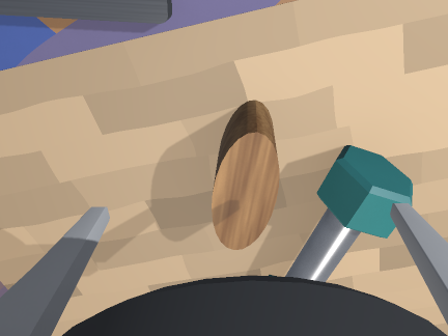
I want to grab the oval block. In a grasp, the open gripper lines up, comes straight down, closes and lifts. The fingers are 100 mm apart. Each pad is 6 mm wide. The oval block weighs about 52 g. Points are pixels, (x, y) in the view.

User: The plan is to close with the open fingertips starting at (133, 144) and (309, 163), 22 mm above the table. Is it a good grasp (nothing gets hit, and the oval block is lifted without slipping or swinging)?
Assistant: Yes
